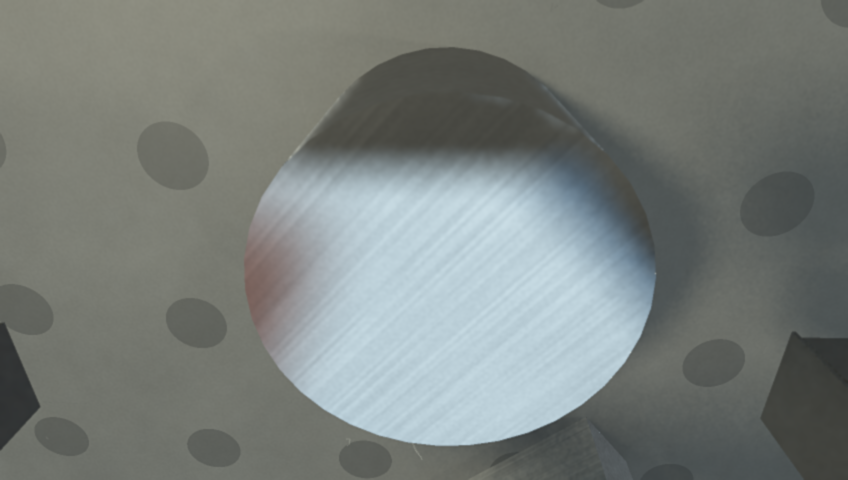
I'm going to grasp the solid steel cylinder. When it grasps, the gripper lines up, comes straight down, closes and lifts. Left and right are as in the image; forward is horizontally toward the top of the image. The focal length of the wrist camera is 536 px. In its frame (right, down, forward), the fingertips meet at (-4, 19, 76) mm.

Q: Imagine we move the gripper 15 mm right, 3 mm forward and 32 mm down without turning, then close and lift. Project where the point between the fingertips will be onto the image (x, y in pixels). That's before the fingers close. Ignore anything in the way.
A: (481, 250)

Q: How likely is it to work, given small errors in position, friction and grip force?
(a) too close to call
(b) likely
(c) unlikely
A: b

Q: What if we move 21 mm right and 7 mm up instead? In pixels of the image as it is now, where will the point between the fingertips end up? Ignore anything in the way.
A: (549, 411)

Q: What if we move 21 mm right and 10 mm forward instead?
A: (552, 314)

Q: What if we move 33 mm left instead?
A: (164, 367)
